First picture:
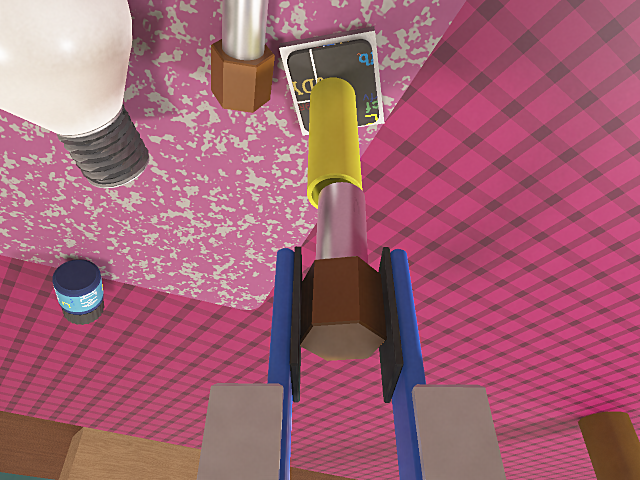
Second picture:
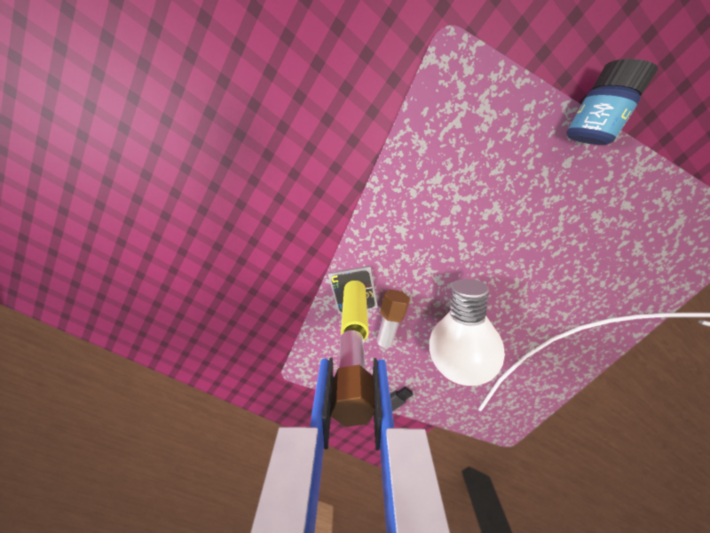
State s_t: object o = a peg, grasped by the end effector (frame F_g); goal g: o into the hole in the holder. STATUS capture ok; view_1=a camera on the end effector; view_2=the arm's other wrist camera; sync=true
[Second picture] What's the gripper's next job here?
Move the peg 2.1 mm right and 1.9 mm closer to the camera. Then push it straight in.
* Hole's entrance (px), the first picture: (334, 194)
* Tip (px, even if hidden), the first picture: (341, 196)
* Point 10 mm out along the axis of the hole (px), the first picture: (335, 217)
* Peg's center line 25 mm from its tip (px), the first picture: (341, 259)
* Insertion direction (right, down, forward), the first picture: [0.00, -0.77, 0.64]
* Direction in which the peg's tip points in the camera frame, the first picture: [0.03, -0.77, 0.64]
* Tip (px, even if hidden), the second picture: (351, 338)
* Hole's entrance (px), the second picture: (354, 333)
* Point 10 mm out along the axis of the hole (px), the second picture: (354, 344)
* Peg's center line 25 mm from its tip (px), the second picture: (352, 369)
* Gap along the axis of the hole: 2.8 mm
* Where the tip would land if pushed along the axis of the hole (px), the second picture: (351, 335)
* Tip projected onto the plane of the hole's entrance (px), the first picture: (341, 190)
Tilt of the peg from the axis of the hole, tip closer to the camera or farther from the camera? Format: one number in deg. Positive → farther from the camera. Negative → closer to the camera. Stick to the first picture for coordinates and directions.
0
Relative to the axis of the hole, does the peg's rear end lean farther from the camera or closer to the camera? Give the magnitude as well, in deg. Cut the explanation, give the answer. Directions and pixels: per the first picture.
0°
